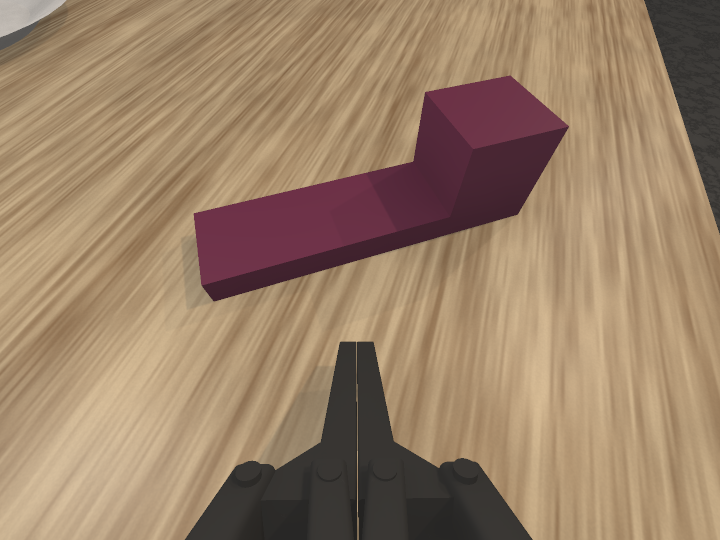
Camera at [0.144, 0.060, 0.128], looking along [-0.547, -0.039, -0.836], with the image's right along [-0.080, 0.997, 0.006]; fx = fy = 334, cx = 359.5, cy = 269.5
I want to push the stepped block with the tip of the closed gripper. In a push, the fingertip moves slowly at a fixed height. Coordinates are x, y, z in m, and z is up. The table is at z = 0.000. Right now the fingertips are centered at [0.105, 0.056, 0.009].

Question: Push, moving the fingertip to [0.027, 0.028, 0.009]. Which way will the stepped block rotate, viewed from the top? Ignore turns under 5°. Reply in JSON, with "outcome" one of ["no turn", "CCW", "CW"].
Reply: {"outcome": "CW"}

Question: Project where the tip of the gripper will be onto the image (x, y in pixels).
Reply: [311, 199]

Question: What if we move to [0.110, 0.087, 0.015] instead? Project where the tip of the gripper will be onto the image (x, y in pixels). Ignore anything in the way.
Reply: [444, 373]

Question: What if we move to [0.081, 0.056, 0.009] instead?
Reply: [361, 300]

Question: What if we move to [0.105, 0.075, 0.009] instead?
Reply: [406, 361]
